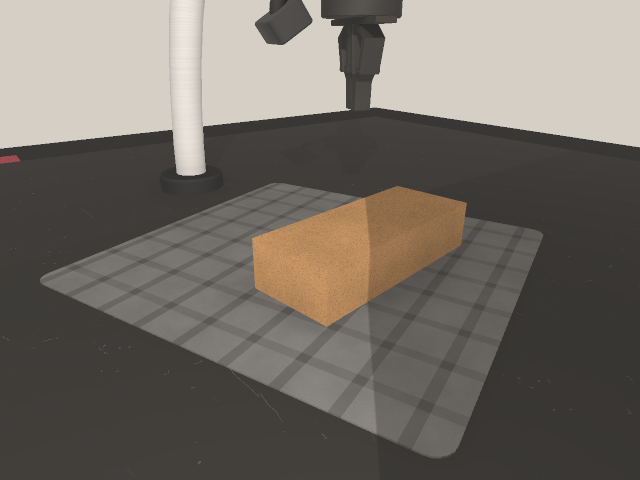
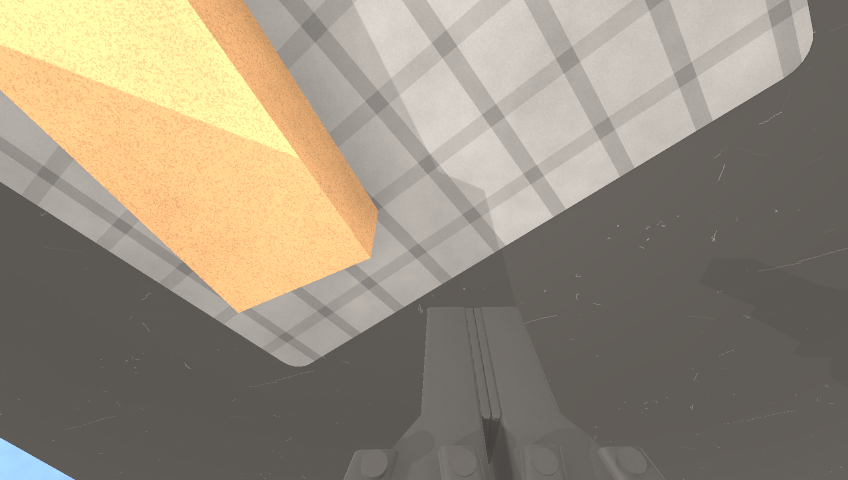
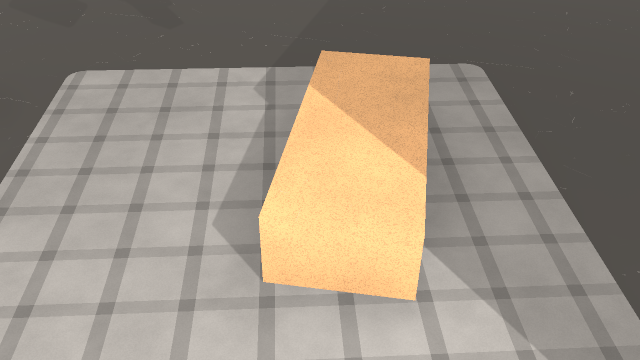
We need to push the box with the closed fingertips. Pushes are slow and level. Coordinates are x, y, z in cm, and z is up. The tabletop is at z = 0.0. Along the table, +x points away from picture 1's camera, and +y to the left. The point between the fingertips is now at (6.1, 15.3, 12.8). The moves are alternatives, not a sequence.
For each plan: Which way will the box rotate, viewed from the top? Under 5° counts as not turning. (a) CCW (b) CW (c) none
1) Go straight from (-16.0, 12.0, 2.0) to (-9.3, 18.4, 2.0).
b
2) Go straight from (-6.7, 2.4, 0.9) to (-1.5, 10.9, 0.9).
a
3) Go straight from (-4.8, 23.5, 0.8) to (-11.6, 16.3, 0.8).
a
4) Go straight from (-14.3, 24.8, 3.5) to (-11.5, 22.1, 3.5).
c
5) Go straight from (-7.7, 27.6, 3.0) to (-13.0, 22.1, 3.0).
a
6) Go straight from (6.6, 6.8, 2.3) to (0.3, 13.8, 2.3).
a
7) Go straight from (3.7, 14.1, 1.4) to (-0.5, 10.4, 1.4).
b
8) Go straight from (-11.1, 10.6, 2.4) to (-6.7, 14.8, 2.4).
c
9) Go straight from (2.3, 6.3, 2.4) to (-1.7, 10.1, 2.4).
c
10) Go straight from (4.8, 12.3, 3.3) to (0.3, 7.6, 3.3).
b
